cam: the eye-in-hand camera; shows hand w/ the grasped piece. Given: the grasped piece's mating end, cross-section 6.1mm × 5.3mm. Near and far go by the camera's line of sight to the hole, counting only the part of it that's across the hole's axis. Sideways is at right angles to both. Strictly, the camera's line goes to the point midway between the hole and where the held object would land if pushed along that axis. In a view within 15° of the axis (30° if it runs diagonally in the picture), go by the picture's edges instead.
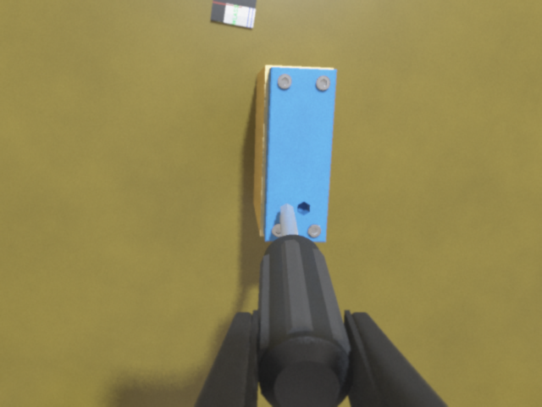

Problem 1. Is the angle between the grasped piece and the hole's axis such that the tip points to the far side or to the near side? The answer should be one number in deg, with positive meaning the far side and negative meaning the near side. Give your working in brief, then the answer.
Tip at (286, 210)
50 mm back along its center line: (292, 257)
If it were straight, that would be at (304, 247)
The difference has a component of 2.5 px to the far side
At about 3.04 px/mm, that's 2.5 / 3.04 = 0.8 mm
Its rear end leans asin(0.8 / 50) = 1° that way, so its tip points to the near side
Final answer: -1
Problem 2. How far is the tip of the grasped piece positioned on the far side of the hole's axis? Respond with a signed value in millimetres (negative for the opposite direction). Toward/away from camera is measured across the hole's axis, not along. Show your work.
Tip at (286, 210), hole at (303, 208)
Gap along the axis ≈ 6.1 mm
Pushed straight in, it lands at (285, 206)
Its miss has a component of 10.8 px to the near side
Scale that way ≈ 2.24 px/mm
Offset = 10.8 / 2.24 = 4.8 mm
Final answer: -4.8
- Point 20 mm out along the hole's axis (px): (311, 220)
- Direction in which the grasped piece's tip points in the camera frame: [0.00, -0.28, 0.96]
